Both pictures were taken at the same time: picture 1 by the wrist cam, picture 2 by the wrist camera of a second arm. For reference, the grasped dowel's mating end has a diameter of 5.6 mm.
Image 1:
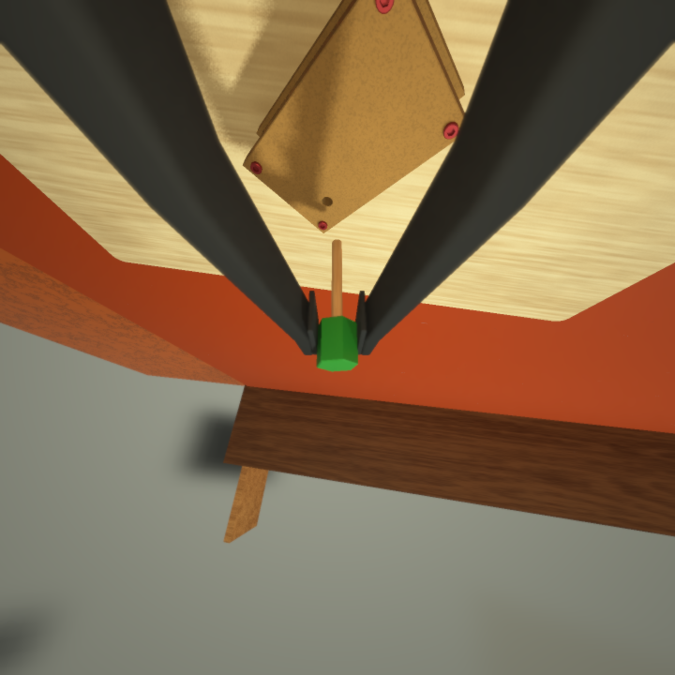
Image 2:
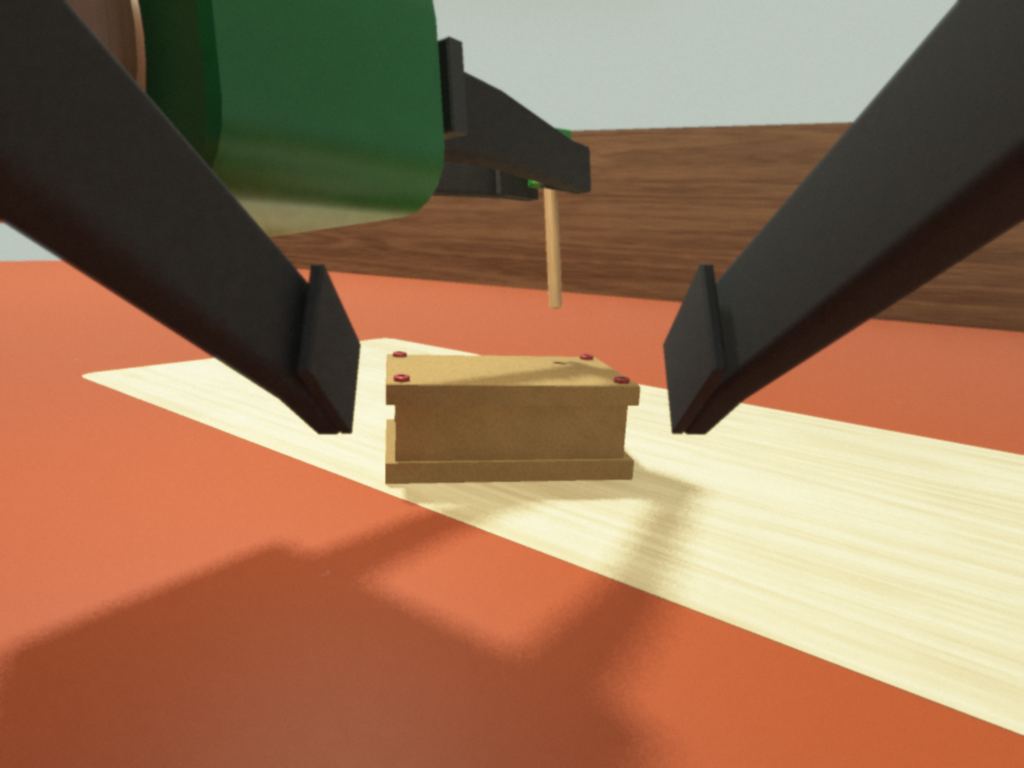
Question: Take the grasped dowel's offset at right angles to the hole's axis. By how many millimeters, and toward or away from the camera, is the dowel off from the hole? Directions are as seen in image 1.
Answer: 6.4 mm away from the camera.

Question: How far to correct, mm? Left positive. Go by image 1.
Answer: 9.7 mm

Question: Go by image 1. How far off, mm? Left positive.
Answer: -9.7 mm

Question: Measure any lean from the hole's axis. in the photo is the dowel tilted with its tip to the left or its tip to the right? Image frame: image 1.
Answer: left

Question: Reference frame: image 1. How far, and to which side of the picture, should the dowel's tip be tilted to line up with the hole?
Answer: 8° to the right

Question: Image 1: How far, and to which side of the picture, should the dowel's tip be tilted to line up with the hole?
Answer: 8° to the right
